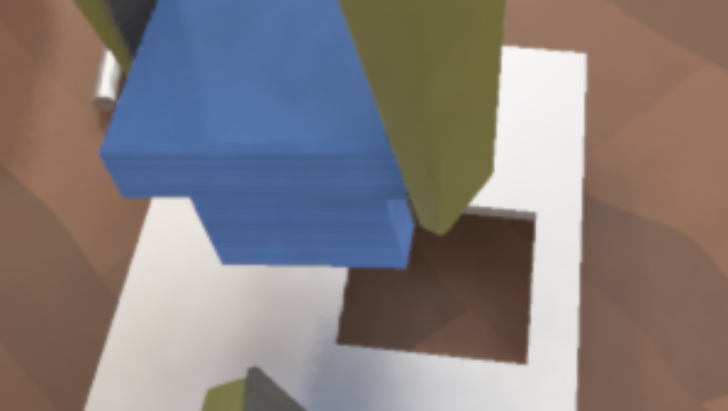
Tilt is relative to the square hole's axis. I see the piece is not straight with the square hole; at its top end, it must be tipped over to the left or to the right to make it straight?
It must be tipped to the right.

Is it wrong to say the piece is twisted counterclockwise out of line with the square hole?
Yes

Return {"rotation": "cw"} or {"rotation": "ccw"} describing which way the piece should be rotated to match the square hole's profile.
{"rotation": "ccw"}

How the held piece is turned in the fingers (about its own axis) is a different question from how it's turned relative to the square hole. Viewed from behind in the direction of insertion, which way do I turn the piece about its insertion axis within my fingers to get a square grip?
Clockwise

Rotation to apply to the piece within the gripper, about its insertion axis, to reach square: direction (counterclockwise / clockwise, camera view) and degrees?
clockwise, 29°

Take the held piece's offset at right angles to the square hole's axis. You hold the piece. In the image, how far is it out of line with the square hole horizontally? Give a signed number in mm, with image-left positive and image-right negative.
+19.3 mm

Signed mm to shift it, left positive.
-19.3 mm

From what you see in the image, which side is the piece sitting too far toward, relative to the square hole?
The left

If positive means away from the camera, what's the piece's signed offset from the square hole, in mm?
+2.7 mm

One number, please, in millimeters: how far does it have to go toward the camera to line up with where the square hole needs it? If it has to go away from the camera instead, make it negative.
+2.7 mm
